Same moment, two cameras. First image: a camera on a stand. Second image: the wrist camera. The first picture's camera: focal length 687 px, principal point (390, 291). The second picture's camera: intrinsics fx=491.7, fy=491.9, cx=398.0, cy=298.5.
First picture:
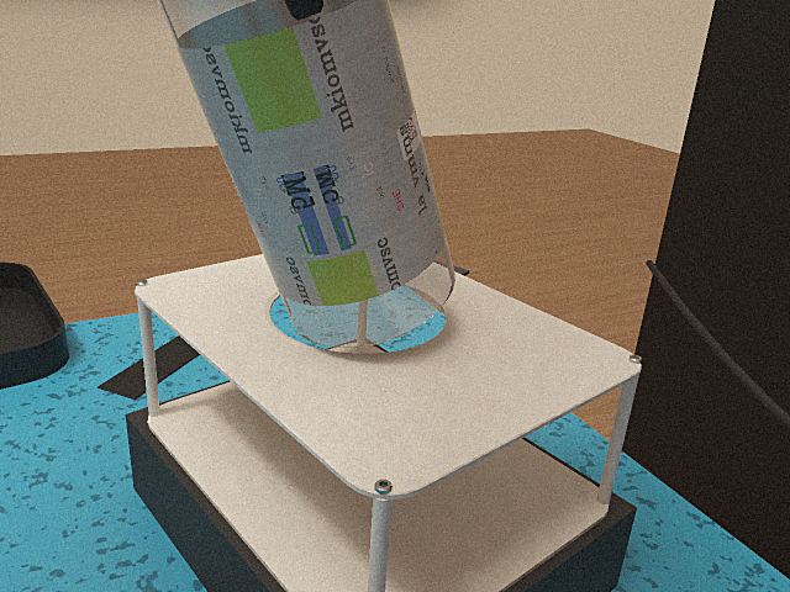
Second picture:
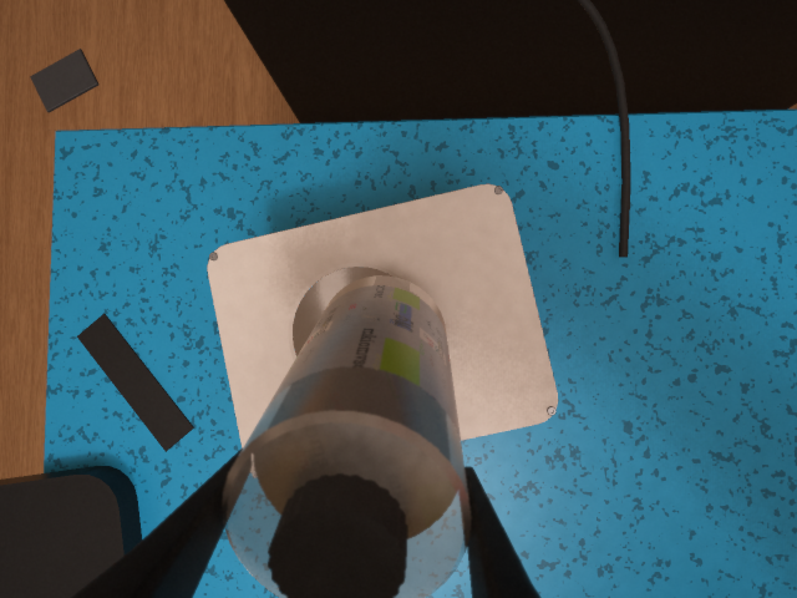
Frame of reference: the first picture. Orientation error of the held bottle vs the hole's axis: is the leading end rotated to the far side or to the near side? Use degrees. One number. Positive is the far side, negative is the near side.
+10
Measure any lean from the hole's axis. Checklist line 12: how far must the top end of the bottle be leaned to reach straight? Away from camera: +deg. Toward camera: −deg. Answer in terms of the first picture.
10°
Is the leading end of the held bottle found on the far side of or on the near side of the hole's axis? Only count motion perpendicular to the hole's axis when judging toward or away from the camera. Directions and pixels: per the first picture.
Near side
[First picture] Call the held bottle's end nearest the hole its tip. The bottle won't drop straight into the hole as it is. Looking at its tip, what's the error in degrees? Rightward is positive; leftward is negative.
+18°
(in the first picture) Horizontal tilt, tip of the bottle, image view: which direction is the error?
Right
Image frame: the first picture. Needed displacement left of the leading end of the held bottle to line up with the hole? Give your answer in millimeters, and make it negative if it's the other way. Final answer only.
+5.5
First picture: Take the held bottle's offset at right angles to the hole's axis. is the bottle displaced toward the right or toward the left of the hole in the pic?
toward the right
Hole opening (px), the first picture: (358, 308)
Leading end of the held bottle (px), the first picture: (373, 296)
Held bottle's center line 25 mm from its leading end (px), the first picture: (355, 240)
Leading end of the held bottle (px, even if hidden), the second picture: (383, 335)
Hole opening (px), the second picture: (357, 332)
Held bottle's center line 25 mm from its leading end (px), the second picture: (379, 355)
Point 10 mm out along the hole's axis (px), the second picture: (354, 332)
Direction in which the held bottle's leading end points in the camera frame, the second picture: [0.04, -0.29, 0.95]
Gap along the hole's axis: 12.0 mm
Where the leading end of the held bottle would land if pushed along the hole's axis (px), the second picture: (385, 335)
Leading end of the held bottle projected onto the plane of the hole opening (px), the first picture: (371, 324)
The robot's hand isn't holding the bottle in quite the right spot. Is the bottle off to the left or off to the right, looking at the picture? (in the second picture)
It's off to the right.
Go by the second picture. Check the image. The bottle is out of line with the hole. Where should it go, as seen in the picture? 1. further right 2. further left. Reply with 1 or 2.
2
